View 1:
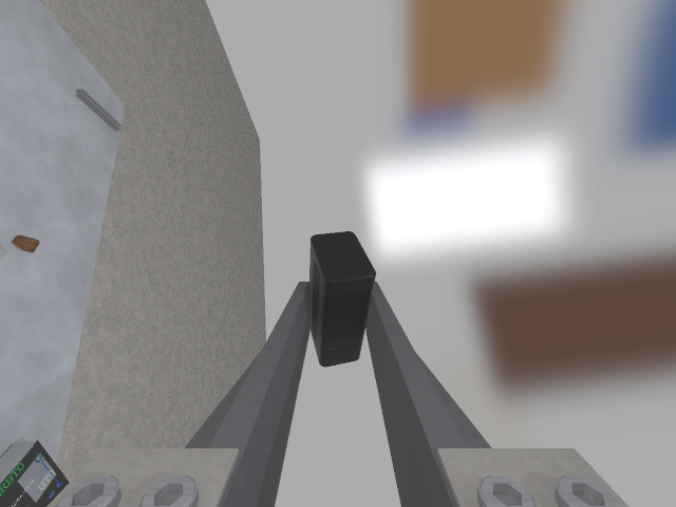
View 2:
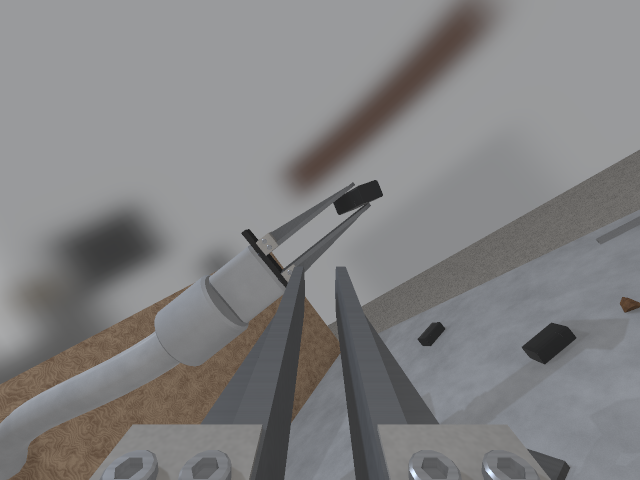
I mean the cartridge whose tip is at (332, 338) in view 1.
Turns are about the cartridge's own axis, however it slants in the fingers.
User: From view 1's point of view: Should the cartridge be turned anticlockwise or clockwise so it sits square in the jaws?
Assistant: clockwise

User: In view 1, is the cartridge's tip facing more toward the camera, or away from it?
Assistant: away

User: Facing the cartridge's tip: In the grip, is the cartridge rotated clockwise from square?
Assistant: yes

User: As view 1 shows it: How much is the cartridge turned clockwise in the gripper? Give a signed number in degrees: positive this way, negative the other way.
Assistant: -16

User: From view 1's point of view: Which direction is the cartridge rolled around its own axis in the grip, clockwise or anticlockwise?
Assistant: anticlockwise
